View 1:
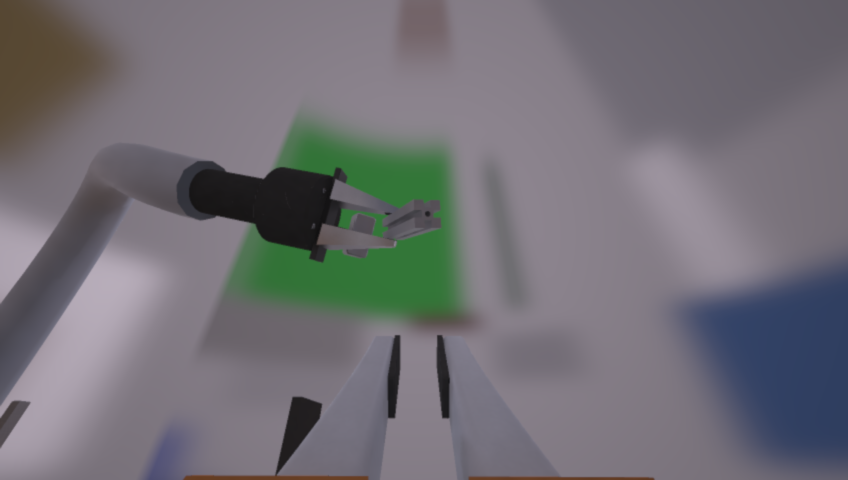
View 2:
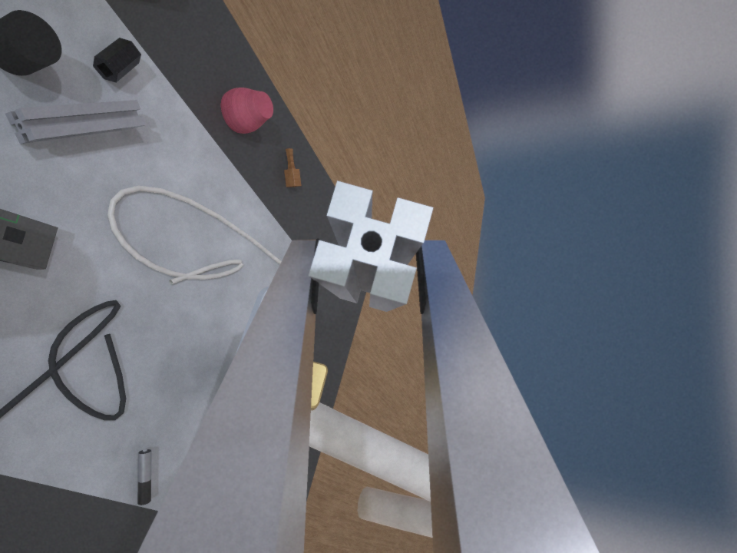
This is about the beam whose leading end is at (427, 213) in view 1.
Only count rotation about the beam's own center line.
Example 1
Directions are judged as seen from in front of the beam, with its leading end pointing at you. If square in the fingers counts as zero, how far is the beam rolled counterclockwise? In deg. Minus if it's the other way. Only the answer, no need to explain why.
+16
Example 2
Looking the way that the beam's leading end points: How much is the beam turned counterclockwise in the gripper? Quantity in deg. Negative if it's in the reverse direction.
-16
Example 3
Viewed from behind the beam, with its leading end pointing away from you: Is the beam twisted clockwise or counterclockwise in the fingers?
clockwise
